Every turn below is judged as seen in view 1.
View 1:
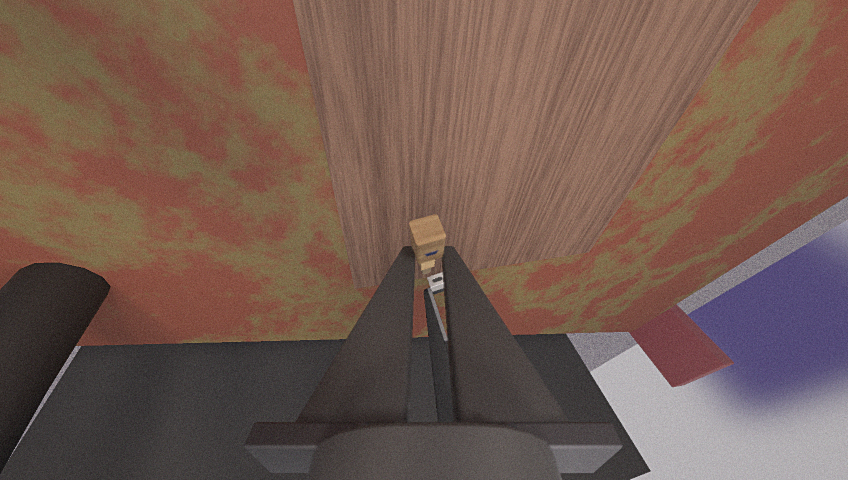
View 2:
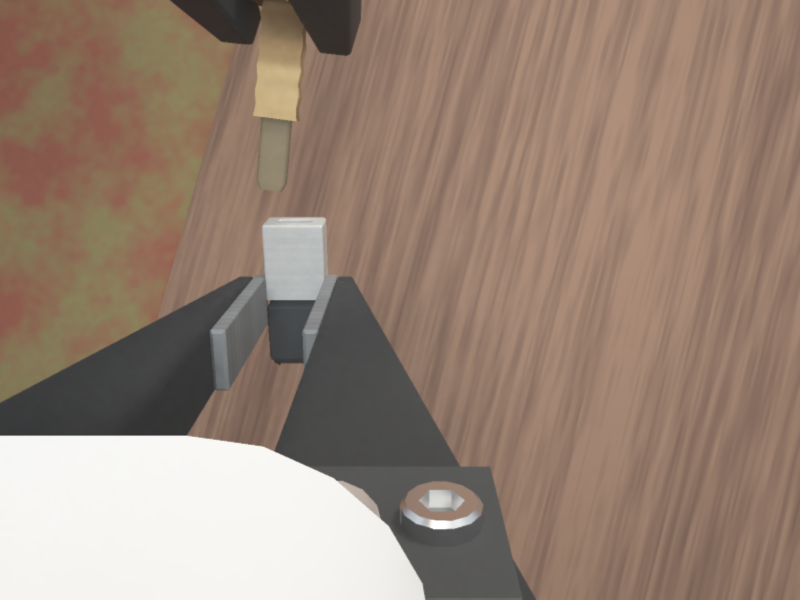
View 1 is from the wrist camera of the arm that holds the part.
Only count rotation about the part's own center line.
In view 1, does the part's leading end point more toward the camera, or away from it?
Away
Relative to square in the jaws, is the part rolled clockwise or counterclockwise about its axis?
Counterclockwise
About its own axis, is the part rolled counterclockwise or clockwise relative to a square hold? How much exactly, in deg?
18° counterclockwise
